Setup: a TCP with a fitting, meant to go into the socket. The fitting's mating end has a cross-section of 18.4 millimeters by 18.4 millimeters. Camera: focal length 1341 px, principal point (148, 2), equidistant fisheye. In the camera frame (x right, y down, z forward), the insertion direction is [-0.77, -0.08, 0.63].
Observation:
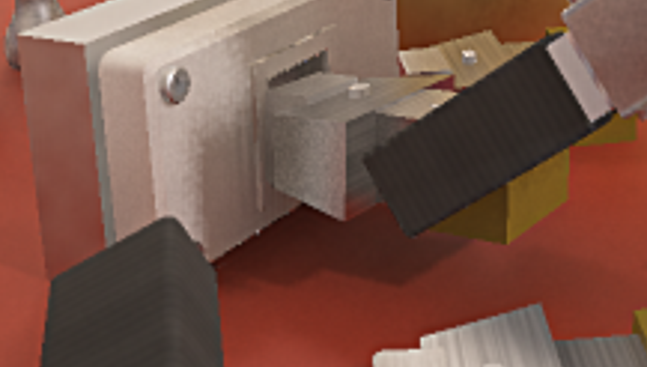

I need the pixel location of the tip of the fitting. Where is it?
(290, 125)

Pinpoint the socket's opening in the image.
(301, 116)

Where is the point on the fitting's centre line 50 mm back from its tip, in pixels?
(523, 162)

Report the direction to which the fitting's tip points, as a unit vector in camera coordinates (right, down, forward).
[-0.77, -0.08, 0.63]

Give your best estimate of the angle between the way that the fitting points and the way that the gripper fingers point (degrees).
36 degrees

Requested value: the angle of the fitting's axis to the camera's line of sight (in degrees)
58 degrees

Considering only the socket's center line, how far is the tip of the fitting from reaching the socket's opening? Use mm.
1.2 mm

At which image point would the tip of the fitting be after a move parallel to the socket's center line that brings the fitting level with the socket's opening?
(285, 125)

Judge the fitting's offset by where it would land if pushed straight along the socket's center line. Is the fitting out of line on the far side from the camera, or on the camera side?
On the camera side, 5.2 mm.

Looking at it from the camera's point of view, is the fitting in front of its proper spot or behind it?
front

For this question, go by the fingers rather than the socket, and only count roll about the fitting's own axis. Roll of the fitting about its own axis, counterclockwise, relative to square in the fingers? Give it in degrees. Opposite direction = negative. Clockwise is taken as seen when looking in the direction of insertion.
0
